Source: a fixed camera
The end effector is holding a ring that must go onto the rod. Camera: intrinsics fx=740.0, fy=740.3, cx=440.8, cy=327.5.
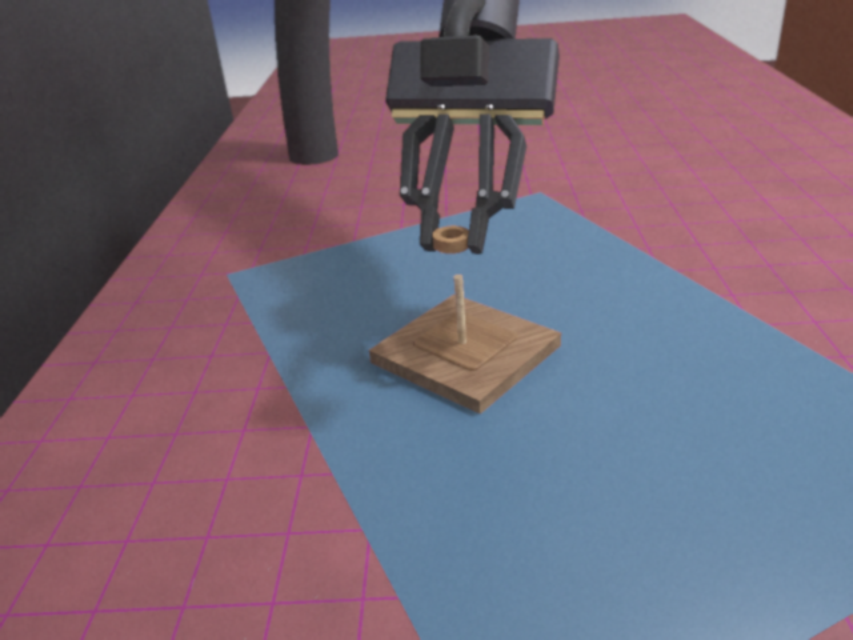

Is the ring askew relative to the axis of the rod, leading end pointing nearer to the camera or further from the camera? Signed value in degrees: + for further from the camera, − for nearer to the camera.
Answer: 0

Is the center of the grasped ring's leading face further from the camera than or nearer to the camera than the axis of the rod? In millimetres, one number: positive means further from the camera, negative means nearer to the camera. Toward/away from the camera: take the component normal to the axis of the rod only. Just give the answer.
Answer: -1.7
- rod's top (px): (458, 276)
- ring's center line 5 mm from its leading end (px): (451, 239)
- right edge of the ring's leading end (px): (470, 244)
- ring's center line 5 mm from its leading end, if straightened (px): (451, 239)
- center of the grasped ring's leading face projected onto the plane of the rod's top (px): (454, 278)
